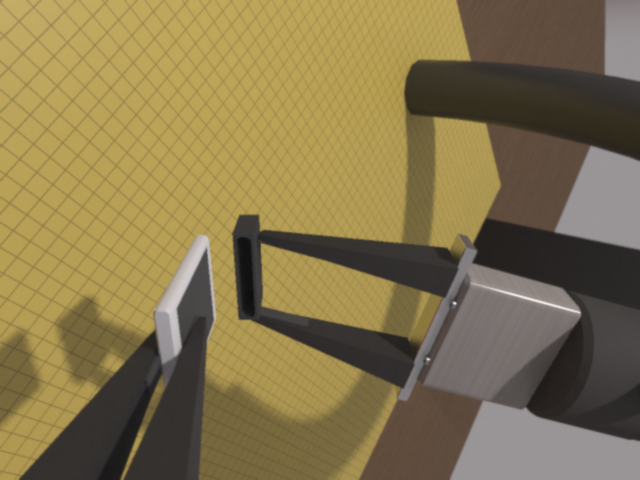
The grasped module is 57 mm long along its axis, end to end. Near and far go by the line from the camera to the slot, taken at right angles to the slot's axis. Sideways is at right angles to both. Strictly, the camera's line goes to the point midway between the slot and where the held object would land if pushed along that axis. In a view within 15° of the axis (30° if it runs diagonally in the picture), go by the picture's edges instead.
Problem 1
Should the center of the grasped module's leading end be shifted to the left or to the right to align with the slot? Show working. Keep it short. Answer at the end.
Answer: Leading end at (205, 278), slot at (245, 278)
Gap along the axis ≈ 13.5 mm
Pushed straight in, it lands at (211, 264)
Its miss has a component of 36.8 px to the left
Scale that way ≈ 2.22 px/mm
Offset = 36.8 / 2.22 = 16.6 mm
=> Right
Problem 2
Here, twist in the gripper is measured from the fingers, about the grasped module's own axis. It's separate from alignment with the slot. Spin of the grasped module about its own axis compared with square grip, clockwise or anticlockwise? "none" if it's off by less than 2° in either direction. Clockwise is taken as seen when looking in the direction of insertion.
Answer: none
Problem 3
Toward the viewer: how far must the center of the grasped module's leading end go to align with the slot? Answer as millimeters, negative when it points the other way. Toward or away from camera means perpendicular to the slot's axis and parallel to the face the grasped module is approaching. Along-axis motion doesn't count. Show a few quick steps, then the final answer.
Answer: Leading end at (205, 278), slot at (245, 278)
Gap along the axis ≈ 13.5 mm
Pushed straight in, it lands at (211, 264)
Its miss has a component of 3.6 px toward the viewer
Scale that way ≈ 1.93 px/mm
Offset = 3.6 / 1.93 = 1.9 mm
=> -1.9
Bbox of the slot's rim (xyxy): [236, 237, 254, 317]
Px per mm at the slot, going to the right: 2.2
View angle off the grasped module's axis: 31°
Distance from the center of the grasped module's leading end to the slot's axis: 16.7 mm
